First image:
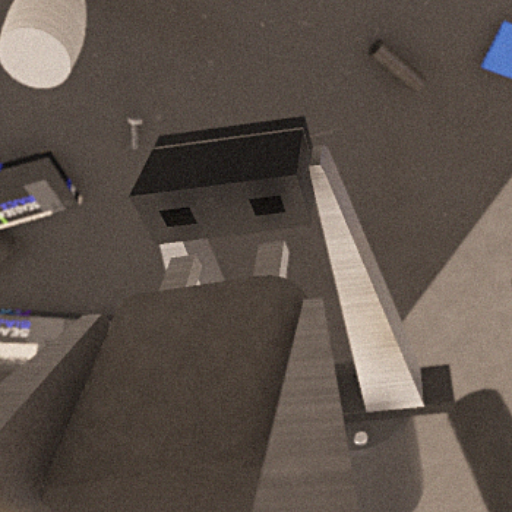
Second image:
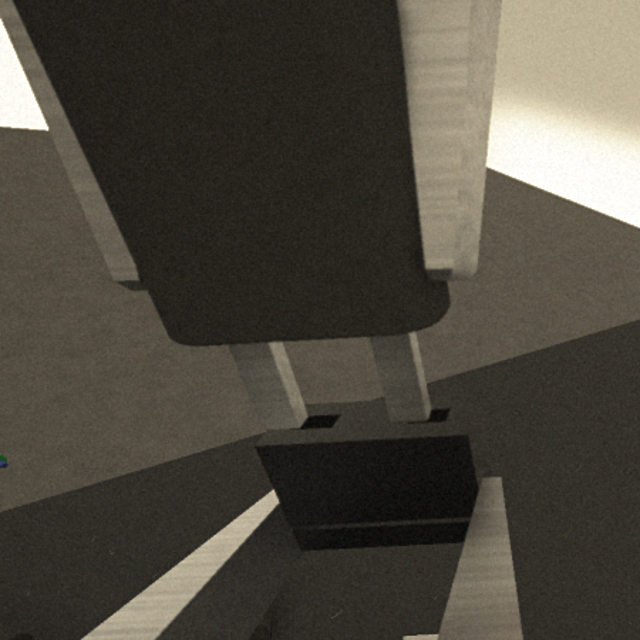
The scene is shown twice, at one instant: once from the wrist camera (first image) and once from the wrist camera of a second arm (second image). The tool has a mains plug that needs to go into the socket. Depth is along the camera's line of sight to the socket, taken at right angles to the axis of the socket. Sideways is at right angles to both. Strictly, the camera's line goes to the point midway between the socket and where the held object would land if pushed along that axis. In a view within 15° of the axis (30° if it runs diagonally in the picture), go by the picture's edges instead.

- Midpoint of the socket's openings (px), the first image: (222, 211)
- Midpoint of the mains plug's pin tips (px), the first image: (230, 253)
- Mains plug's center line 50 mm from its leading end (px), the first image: (184, 446)
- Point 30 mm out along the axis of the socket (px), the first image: (195, 306)
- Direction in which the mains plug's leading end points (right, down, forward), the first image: [-0.05, -0.67, 0.74]
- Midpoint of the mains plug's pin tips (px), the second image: (349, 421)
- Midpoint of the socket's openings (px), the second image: (373, 418)
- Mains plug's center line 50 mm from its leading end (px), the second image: (248, 86)
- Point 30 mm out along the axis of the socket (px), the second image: (329, 265)
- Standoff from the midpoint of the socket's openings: 5.0 mm
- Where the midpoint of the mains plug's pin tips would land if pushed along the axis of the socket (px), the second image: (357, 445)
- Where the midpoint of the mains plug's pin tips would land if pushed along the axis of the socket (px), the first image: (233, 240)

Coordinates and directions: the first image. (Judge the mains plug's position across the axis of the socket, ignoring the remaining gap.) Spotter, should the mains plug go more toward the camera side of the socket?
Yes

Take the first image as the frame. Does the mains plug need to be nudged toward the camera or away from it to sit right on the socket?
Toward it

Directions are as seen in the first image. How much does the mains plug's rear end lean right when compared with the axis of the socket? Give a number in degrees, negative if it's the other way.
0

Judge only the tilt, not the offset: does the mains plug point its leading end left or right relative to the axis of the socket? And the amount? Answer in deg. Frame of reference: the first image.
0°

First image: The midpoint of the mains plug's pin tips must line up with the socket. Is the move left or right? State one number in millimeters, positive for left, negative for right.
4.3

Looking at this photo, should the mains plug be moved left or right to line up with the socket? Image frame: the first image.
It should be moved left.

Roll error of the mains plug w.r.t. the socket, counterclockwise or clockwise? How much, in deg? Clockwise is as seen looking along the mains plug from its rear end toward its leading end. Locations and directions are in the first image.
Counterclockwise, 2°

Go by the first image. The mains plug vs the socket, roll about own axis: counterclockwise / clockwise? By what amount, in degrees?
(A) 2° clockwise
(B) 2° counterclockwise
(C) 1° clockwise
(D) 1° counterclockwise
B

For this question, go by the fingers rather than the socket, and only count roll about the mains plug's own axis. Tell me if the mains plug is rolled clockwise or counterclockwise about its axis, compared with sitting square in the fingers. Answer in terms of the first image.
Counterclockwise

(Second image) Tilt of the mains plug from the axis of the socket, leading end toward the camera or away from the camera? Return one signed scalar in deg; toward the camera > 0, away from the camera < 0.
0
